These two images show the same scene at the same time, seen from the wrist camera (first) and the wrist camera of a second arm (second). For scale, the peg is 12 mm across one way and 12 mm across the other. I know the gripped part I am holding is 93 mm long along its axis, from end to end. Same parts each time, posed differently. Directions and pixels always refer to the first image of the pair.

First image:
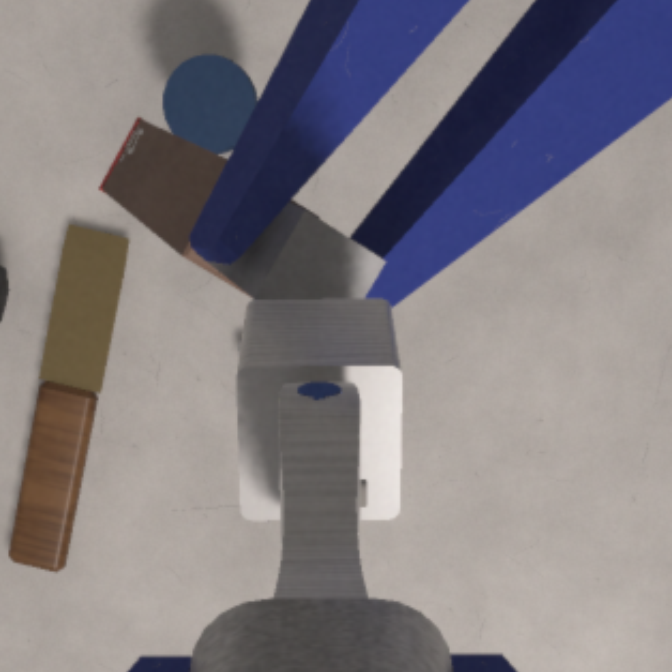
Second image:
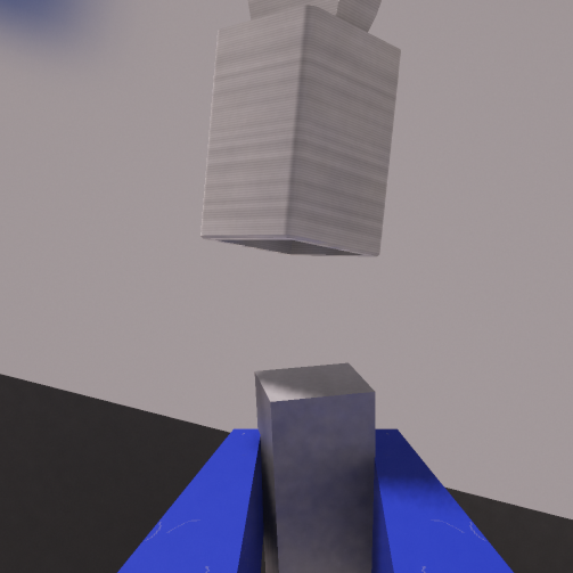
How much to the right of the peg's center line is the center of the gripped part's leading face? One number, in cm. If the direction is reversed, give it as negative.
-0.41
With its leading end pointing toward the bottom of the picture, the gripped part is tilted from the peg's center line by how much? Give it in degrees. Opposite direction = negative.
-5
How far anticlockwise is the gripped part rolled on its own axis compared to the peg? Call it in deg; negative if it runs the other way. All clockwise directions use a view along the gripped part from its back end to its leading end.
+33
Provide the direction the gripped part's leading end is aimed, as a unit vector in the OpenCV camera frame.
[0.00, -0.47, 0.88]

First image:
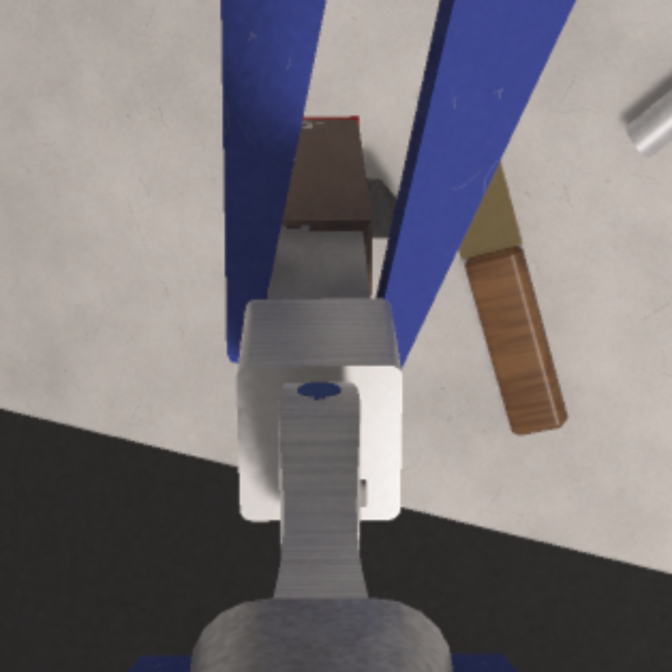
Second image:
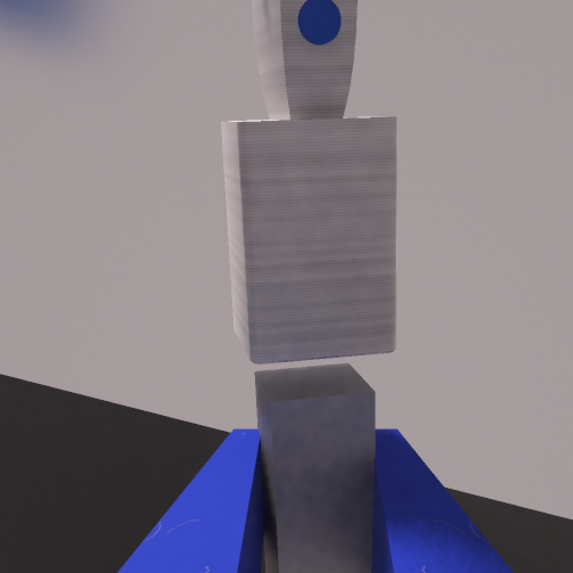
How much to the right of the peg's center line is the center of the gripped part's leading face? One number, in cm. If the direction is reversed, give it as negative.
0.00
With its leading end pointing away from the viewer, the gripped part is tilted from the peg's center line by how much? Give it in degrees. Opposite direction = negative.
0
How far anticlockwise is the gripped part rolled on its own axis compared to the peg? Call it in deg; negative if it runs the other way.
0
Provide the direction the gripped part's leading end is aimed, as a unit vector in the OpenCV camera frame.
[0.00, -0.47, 0.88]

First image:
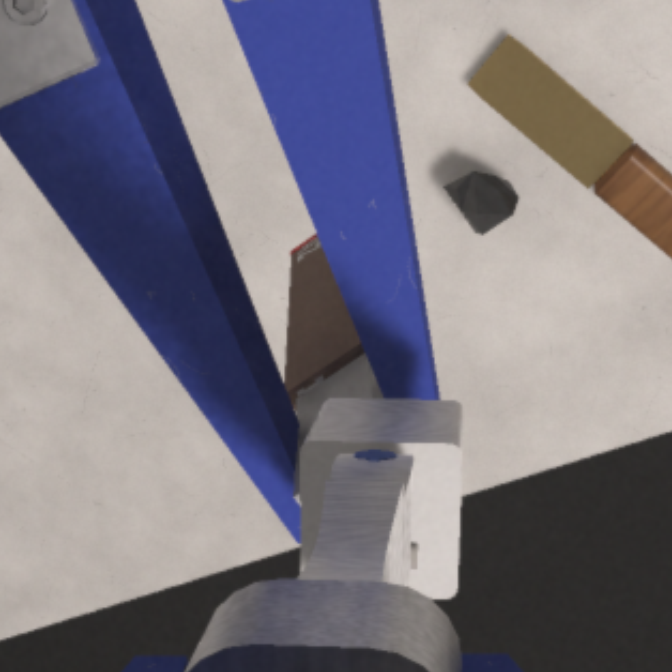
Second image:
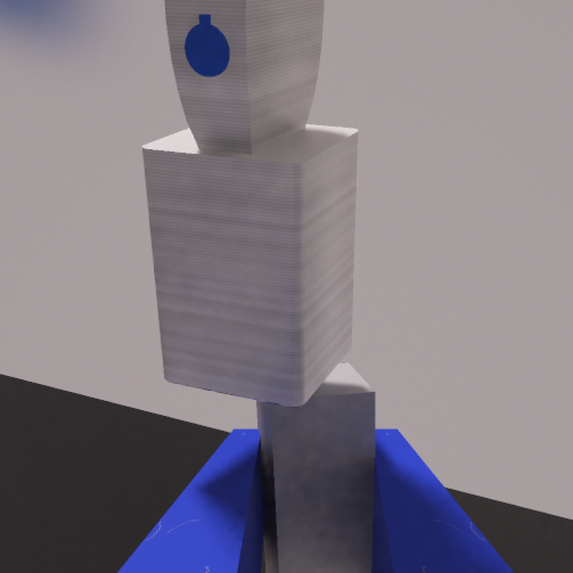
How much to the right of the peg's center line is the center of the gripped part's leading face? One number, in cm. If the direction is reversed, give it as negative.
+0.39
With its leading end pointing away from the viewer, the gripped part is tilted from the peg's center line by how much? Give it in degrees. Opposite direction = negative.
+9
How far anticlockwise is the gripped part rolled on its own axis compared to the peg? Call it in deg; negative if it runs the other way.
-34
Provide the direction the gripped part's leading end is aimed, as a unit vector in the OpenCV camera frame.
[0.09, -0.33, 0.94]

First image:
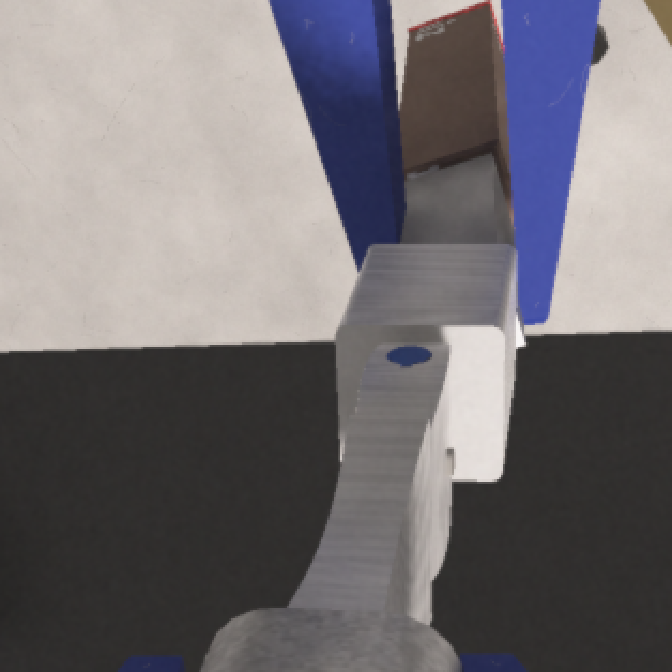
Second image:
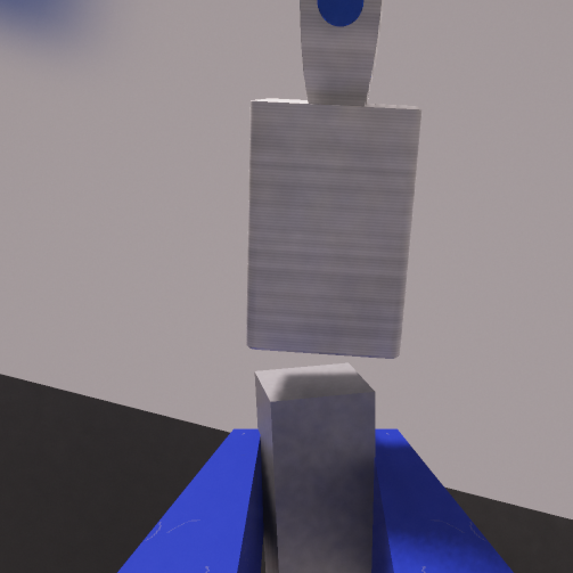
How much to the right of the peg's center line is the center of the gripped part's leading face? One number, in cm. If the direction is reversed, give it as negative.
-0.21
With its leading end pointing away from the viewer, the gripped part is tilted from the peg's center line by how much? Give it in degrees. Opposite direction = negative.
+1
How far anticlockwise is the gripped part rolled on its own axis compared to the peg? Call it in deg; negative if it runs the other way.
-17
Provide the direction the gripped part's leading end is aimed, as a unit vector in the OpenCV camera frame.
[0.15, -0.54, 0.83]
